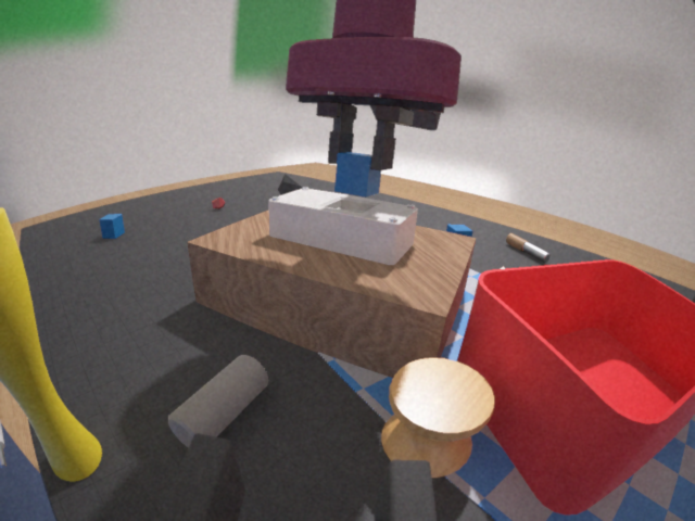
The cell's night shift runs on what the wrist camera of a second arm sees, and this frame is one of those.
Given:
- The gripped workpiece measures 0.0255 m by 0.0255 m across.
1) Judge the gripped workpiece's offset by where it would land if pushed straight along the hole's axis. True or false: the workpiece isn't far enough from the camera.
True
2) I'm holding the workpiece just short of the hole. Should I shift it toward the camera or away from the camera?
I should shift it away from the camera.
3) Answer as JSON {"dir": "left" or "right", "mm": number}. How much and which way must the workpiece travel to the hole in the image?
{"dir": "left", "mm": 4.8}
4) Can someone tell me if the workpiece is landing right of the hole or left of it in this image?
It's landing right of it.
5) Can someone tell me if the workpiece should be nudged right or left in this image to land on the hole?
It should be nudged left.
